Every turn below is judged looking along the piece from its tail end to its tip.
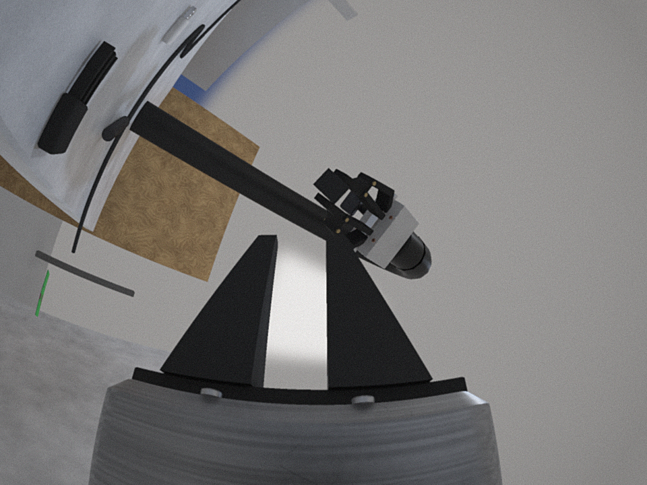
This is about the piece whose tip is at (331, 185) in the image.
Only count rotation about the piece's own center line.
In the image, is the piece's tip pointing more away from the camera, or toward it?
Toward
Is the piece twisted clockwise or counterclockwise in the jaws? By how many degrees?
6° counterclockwise
